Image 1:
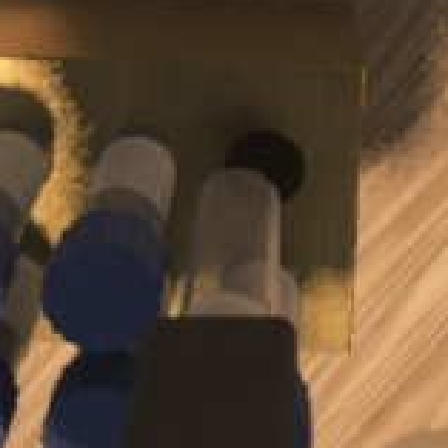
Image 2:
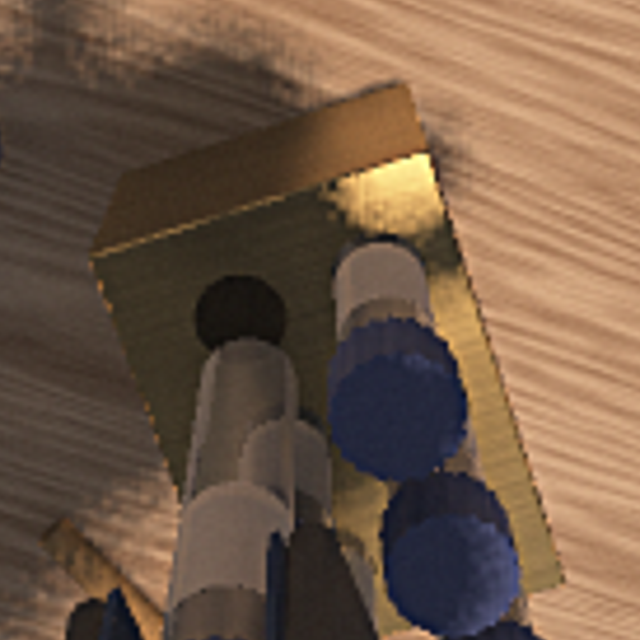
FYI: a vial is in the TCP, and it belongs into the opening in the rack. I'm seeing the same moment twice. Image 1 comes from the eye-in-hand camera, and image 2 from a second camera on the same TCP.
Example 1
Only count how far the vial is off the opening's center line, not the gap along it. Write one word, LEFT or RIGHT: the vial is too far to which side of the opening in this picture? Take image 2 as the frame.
RIGHT

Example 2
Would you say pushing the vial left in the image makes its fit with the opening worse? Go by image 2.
No

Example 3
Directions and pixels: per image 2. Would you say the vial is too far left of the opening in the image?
No

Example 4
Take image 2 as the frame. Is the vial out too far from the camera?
Yes

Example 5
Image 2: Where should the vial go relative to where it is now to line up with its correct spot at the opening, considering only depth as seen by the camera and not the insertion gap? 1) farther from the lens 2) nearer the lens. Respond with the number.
2
